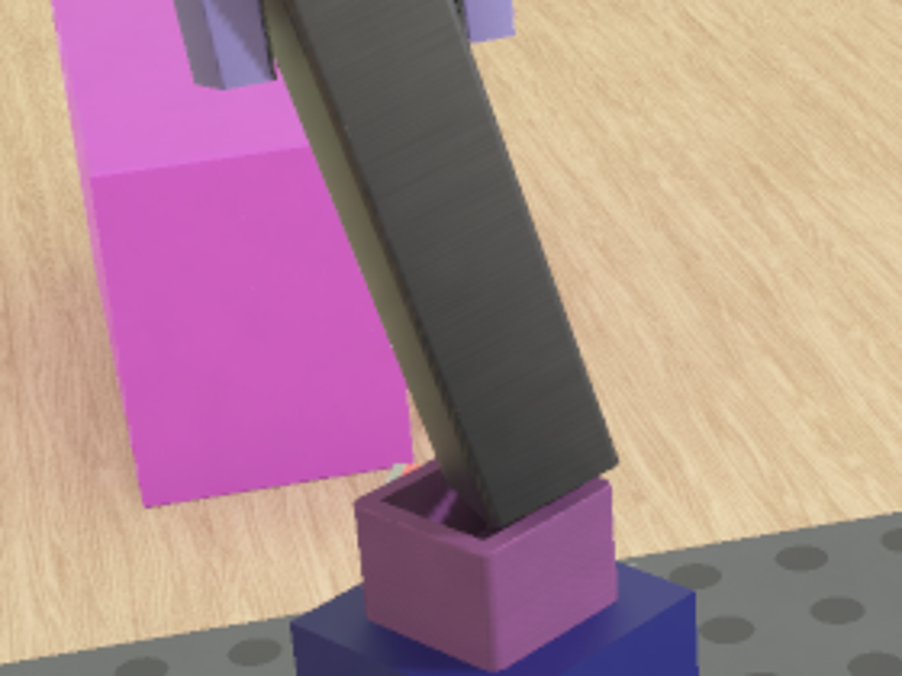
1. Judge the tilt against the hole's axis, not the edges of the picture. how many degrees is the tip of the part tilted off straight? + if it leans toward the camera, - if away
-2°

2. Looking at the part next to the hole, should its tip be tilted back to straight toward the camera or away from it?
Its tip should be tilted back toward the camera.

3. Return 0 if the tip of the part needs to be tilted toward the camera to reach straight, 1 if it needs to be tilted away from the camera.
0

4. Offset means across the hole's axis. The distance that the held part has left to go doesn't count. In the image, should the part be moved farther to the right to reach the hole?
No

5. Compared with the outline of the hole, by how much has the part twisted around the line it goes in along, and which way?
Clockwise, 24°.

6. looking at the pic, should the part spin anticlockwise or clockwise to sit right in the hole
anticlockwise

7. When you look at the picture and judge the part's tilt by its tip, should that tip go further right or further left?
The tip should go further left.

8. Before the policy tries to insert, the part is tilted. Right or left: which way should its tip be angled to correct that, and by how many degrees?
Left, 15 degrees
